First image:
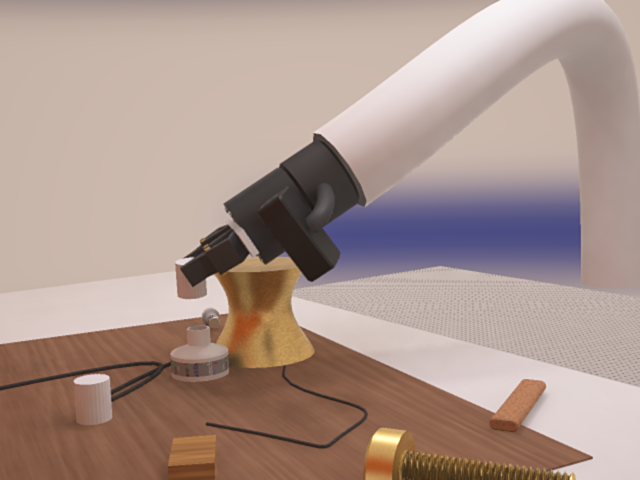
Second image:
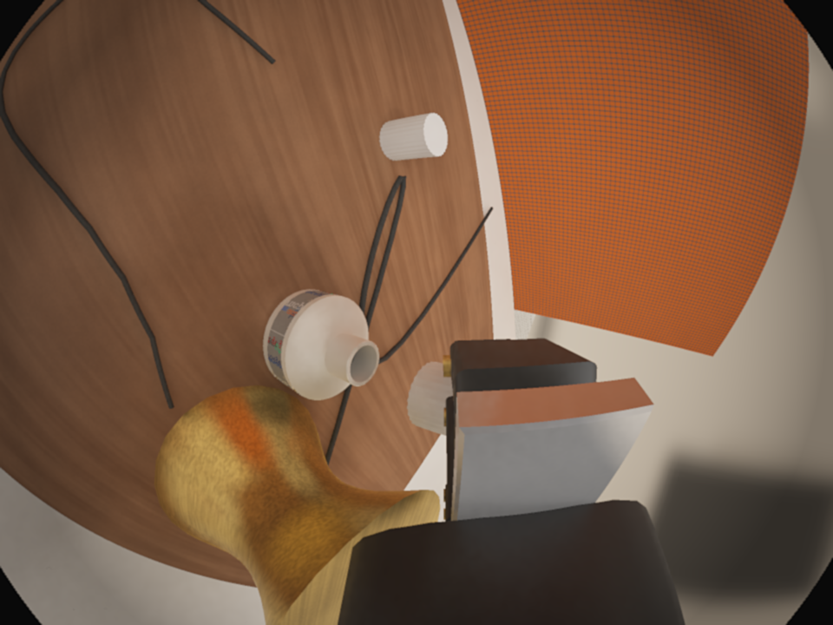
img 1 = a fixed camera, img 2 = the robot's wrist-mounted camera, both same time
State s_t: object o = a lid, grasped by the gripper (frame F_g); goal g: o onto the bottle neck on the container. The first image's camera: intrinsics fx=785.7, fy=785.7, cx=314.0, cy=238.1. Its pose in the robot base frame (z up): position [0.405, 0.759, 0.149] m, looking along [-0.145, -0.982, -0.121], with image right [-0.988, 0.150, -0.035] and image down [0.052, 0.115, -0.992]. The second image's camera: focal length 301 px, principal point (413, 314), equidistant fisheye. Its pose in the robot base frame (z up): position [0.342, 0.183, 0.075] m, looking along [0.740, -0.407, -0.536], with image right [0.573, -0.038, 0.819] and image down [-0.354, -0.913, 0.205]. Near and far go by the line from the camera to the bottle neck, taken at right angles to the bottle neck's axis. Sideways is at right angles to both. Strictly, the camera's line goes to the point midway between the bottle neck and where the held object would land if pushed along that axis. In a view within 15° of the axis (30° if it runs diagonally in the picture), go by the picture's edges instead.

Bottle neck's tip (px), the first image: (198, 328)
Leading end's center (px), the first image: (192, 294)
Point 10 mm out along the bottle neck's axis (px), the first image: (197, 316)
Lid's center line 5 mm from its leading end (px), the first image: (191, 289)
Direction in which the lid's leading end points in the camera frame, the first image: [0.03, 0.97, 0.23]
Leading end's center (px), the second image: (427, 394)
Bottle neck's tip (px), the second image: (364, 364)
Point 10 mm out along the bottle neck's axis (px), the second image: (383, 372)
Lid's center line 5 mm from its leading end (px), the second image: (439, 397)
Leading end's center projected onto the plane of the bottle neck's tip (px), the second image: (371, 371)
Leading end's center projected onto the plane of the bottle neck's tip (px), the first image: (194, 326)

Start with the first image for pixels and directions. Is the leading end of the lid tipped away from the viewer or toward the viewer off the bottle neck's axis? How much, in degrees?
Away, 6°

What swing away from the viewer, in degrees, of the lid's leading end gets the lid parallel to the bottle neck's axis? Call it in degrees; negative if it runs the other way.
-6

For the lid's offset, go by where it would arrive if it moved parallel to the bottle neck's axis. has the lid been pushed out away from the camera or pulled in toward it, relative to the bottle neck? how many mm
pushed out away from the camera, 6 mm
